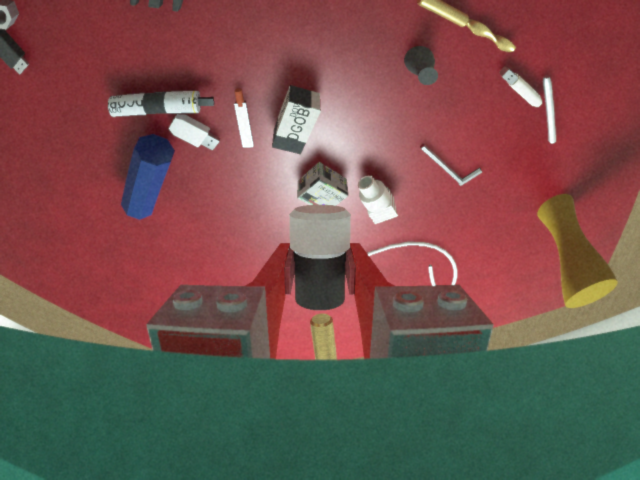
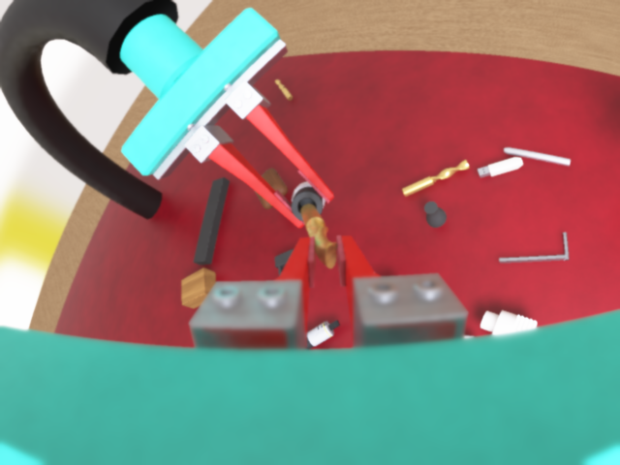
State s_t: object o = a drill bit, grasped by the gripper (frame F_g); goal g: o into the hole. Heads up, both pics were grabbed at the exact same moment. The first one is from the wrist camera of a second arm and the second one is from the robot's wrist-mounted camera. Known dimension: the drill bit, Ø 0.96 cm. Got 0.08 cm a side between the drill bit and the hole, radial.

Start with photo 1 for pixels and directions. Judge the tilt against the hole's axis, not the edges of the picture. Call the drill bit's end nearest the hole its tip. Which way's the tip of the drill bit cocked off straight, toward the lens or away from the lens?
Toward
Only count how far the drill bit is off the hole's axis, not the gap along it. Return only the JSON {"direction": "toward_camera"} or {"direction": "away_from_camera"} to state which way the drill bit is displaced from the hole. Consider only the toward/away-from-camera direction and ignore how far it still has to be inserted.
{"direction": "away_from_camera"}
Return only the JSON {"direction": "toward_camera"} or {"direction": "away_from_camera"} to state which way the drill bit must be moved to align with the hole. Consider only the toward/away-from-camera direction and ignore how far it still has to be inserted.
{"direction": "toward_camera"}
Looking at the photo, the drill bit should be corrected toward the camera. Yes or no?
Yes
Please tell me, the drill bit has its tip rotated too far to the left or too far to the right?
Too far to the left.
